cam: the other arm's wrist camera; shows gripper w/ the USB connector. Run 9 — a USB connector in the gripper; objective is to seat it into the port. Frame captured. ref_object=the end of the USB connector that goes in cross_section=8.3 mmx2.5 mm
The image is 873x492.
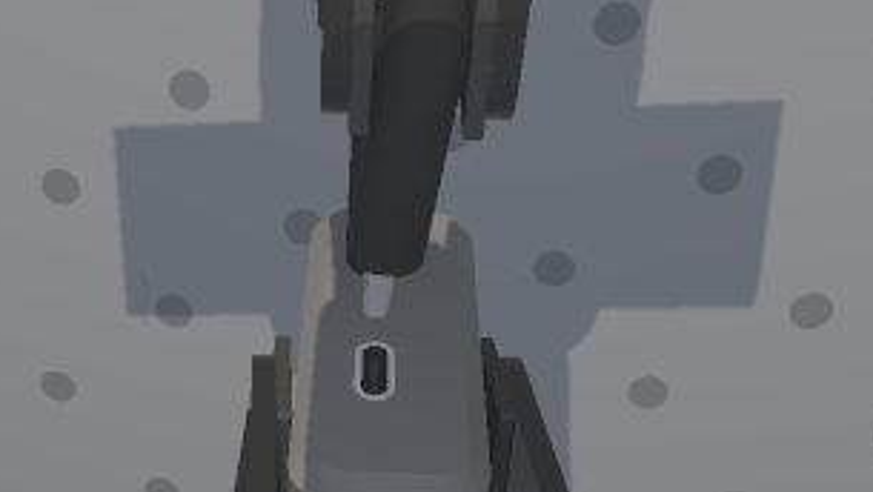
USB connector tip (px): (375, 293)
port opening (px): (374, 370)
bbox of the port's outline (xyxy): [361, 346, 388, 395]
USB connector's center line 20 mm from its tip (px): (405, 134)
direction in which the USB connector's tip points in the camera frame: [-0.09, 0.72, 0.69]
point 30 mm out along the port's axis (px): (390, 122)
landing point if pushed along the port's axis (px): (371, 360)
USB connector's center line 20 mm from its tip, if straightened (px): (386, 123)
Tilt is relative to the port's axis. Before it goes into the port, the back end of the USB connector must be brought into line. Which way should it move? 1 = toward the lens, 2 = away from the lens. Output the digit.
2
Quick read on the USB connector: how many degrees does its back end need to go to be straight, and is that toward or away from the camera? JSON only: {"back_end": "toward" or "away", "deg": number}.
{"back_end": "away", "deg": 5}
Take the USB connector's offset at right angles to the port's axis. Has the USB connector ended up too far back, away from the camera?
Yes
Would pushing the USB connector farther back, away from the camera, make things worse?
Yes
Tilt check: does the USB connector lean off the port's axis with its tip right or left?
left
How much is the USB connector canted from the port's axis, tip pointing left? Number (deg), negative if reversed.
5
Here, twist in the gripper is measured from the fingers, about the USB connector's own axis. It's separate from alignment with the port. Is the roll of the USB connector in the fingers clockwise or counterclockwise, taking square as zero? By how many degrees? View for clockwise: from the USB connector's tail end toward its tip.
0 degrees
